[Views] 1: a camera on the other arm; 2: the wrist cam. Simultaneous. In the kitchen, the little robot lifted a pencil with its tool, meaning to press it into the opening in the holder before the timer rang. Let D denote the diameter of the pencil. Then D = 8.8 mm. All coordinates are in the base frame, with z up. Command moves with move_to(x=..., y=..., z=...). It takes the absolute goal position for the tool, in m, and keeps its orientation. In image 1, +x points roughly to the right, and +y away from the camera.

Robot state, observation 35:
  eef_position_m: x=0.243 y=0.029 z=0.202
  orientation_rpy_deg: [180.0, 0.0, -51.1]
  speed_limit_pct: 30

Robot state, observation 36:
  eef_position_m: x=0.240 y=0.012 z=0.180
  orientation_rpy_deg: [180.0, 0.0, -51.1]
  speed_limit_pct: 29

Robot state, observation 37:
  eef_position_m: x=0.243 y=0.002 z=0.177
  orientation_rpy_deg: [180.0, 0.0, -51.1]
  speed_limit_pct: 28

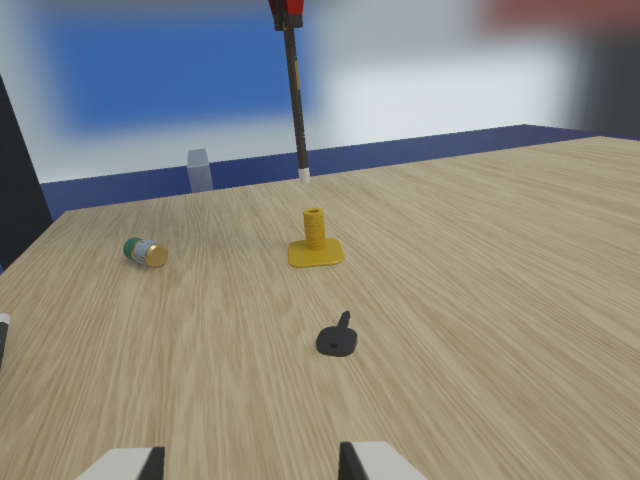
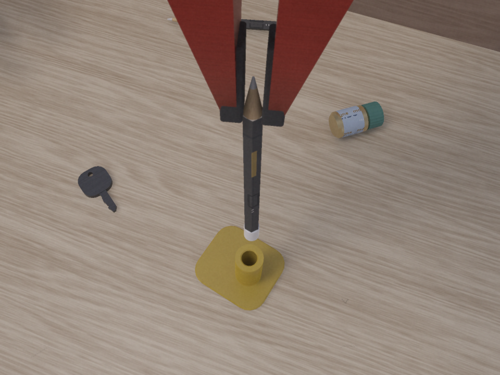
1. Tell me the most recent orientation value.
[180.0, 0.0, -51.1]

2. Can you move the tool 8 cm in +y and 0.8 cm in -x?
move_to(x=0.235, y=0.082, z=0.177)
